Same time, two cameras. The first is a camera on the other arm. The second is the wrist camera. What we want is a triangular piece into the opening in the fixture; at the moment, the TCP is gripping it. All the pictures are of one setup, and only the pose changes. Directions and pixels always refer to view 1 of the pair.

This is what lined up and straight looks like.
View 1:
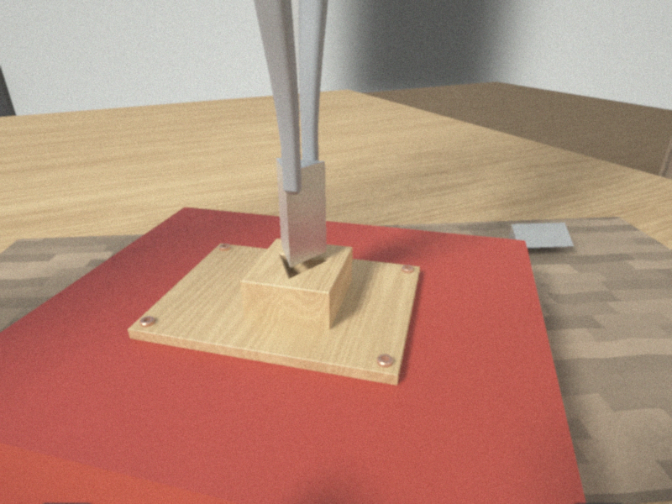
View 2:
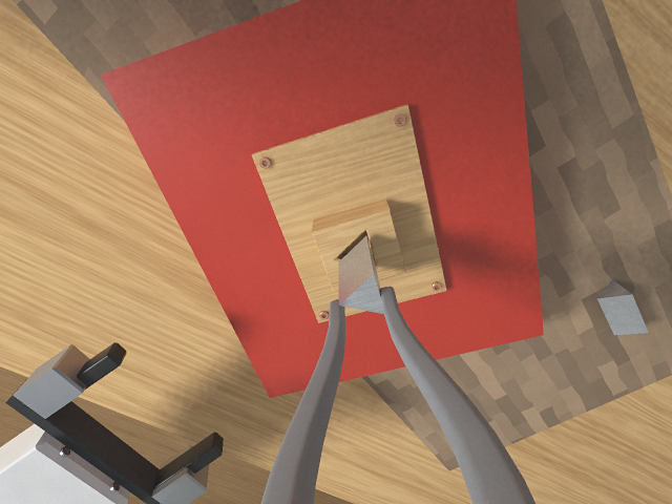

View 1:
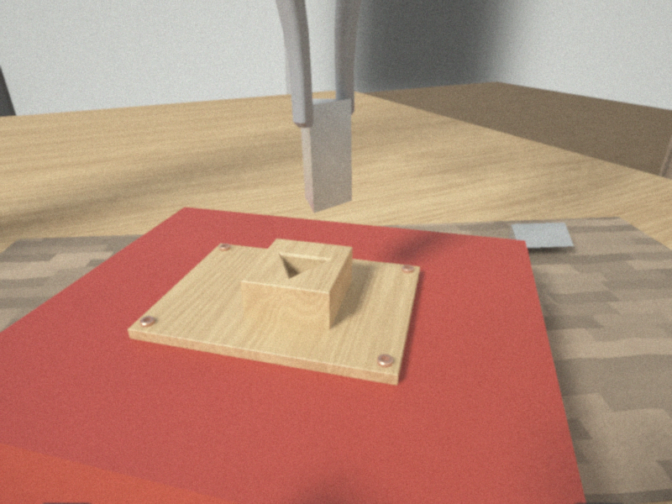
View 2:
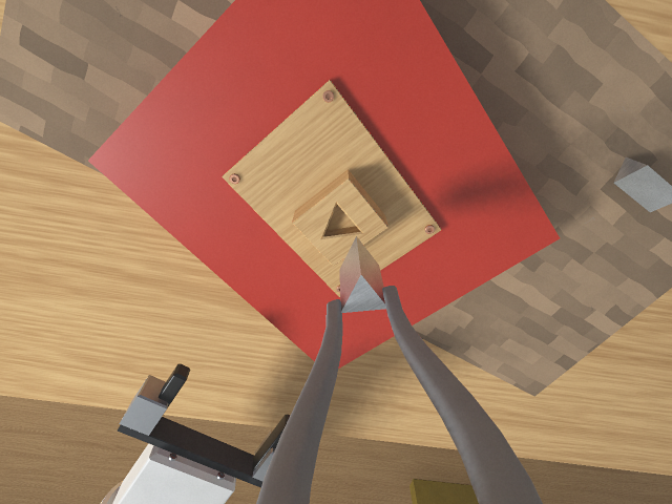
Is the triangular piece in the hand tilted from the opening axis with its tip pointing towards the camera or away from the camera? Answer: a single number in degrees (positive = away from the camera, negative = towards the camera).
-2
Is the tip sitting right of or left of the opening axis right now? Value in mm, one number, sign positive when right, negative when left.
11
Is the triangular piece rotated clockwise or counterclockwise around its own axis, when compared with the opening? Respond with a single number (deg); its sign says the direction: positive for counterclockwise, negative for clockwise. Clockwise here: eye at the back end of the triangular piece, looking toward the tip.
-3
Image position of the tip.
[323, 203]
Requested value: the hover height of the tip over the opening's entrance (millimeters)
26 mm

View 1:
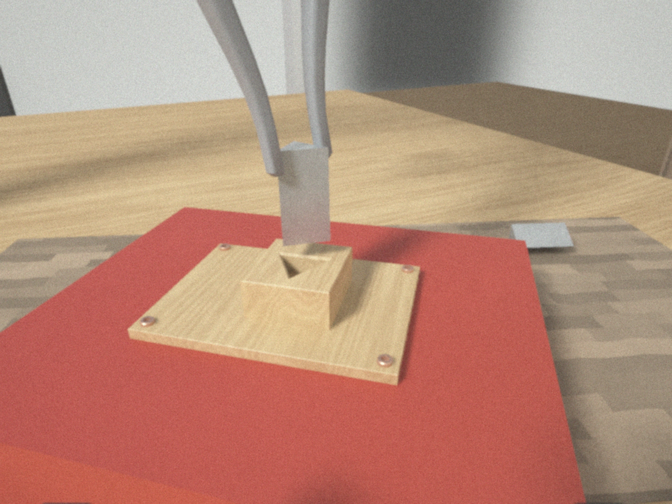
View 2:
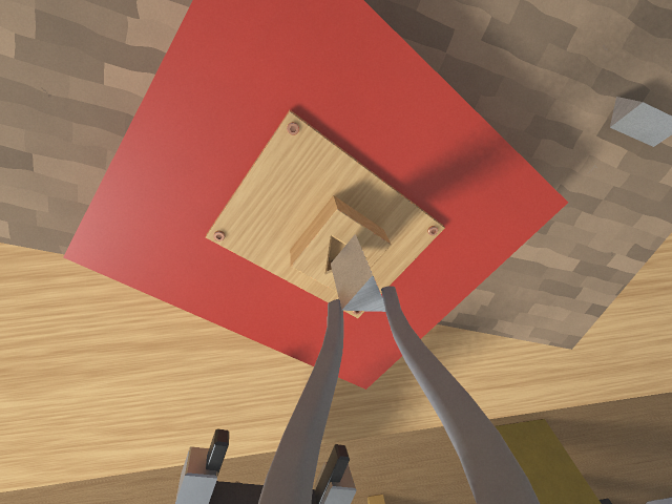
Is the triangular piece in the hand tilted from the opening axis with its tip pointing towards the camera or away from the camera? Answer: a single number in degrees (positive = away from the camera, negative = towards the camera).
-3
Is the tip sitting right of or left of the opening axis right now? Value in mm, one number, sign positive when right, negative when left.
2
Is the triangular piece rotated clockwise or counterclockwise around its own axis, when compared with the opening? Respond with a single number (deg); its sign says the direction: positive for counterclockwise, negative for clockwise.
-30
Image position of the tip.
[304, 238]
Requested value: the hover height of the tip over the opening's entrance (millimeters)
8 mm

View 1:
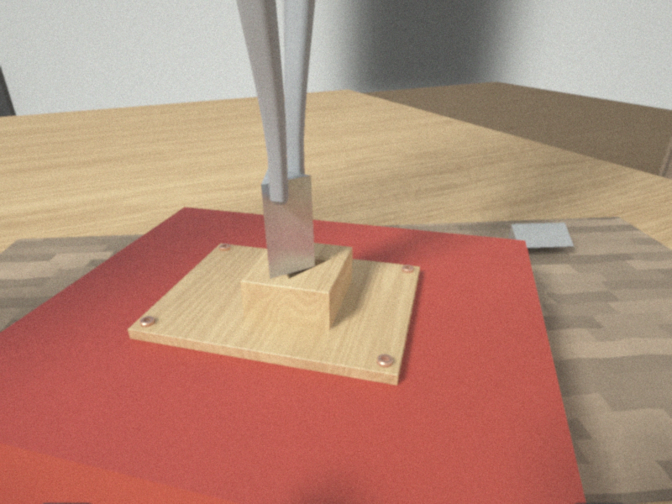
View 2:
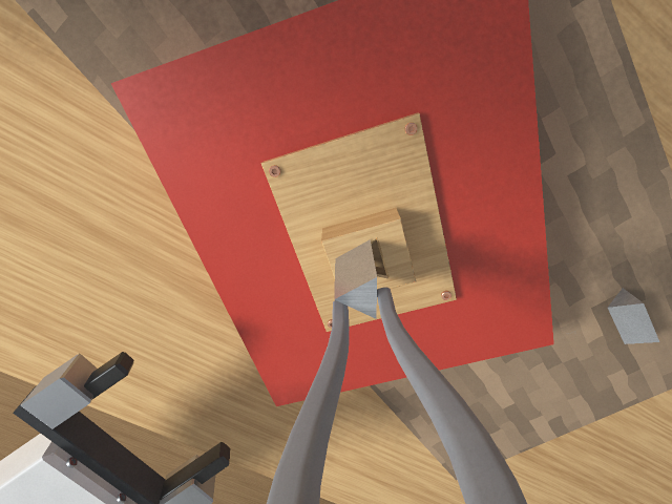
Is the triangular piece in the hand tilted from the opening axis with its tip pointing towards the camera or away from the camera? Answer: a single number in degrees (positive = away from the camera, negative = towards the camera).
0
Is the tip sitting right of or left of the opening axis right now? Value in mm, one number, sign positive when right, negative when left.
-6
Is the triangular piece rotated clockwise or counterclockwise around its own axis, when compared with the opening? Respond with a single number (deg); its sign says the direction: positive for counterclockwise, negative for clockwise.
-15
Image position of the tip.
[286, 266]
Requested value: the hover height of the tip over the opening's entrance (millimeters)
0 mm

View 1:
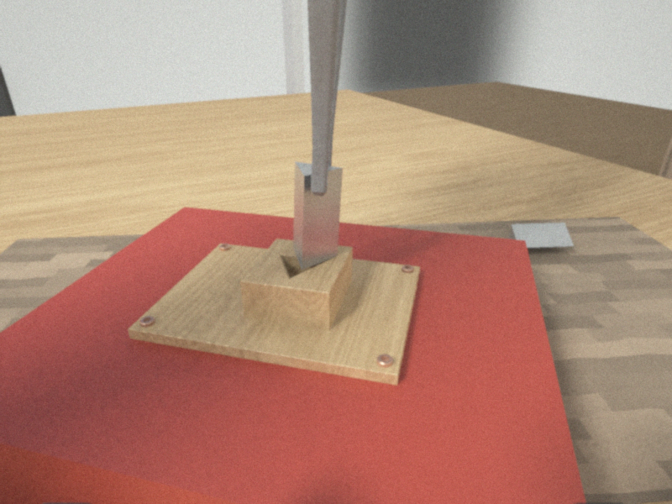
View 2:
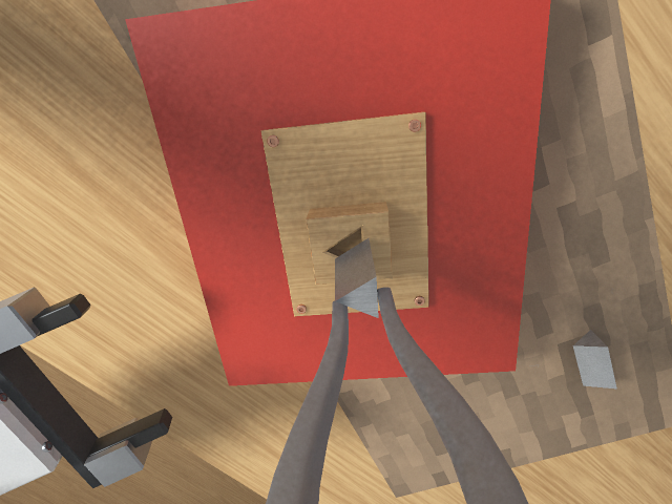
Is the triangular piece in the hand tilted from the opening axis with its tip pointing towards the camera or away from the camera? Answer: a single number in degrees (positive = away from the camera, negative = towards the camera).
-1
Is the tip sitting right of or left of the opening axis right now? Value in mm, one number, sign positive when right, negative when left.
5
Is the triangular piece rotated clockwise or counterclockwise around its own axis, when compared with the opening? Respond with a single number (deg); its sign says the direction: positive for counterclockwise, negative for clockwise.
-1
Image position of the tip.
[310, 257]
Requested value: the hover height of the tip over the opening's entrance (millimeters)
1 mm

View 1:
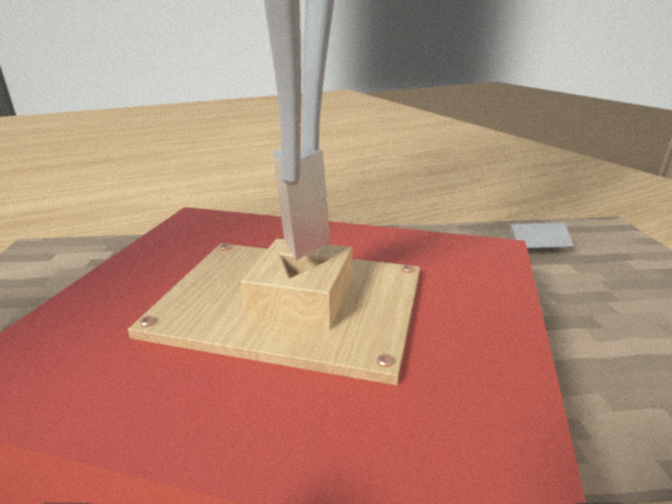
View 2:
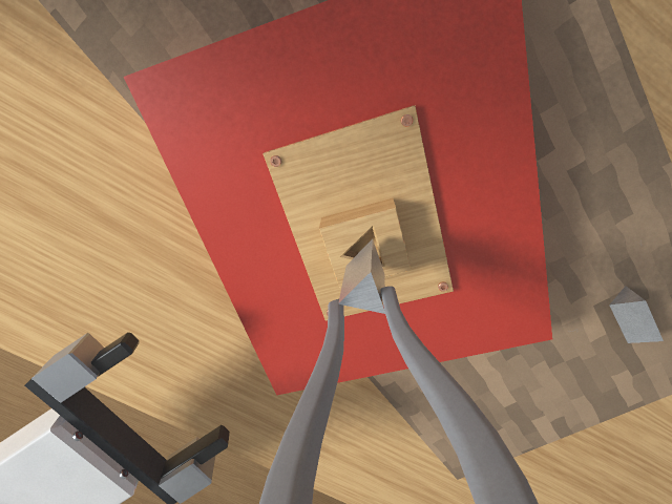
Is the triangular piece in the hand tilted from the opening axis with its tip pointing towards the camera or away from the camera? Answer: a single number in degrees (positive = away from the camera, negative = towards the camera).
2
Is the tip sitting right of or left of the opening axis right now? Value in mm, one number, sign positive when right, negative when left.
2
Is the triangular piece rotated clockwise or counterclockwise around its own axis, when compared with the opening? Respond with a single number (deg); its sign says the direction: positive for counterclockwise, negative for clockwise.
3
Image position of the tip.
[303, 246]
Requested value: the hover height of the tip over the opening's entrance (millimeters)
8 mm
